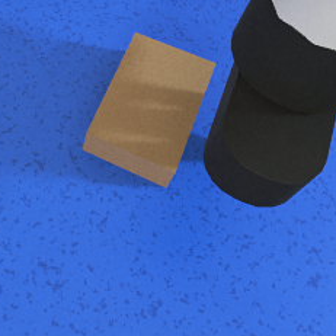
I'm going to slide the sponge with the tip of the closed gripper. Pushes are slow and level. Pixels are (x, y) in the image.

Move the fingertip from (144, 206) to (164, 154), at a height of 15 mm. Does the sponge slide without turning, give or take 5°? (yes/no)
no
